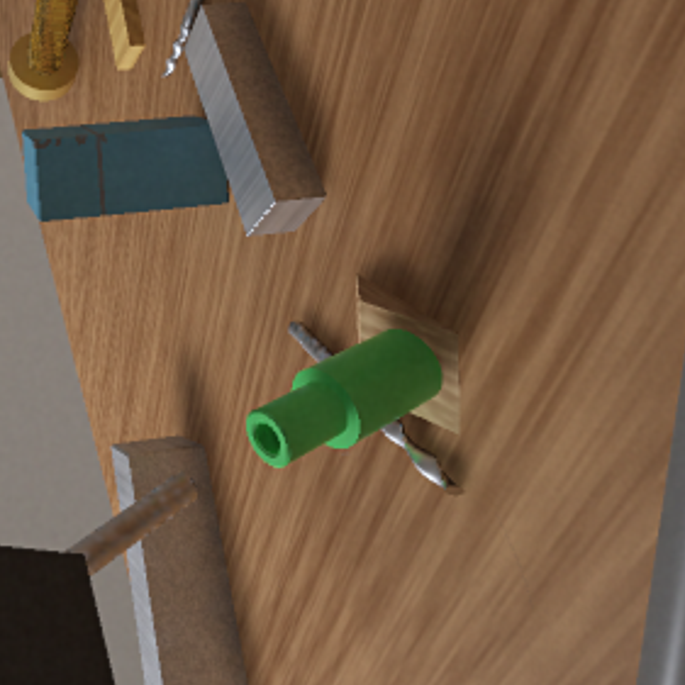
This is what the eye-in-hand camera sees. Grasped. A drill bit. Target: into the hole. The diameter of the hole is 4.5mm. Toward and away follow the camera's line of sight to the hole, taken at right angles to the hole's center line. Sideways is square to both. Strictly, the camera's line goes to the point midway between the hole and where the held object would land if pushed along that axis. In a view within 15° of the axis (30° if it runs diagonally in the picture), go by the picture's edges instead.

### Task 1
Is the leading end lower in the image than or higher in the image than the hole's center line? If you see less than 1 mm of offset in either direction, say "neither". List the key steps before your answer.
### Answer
Leading end at (188, 484), hole at (266, 439)
Gap along the axis ≈ 16.7 mm
Pushed straight in, it lands at (268, 441)
Its miss has a component of 3.5 px toward the bottom of the picture
Scale that way ≈ 7.79 px/mm
Offset = 3.5 / 7.79 = 0.4 mm
Answer: neither

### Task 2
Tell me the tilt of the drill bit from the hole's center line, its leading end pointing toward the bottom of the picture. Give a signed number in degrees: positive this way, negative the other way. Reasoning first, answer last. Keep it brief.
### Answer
Leading end at (188, 484)
10 mm back along its center line: (136, 521)
If it were straight, that would be at (133, 513)
The difference has a component of 8.3 px toward the bottom of the picture
At about 8.94 px/mm, that's 8.3 / 8.94 = 0.9 mm
Its tail end leans asin(0.9 / 10) = 5° that way, so its leading end points toward the top of the picture
Answer: -5
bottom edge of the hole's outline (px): (274, 454)
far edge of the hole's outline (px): (257, 443)
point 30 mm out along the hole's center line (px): (112, 520)
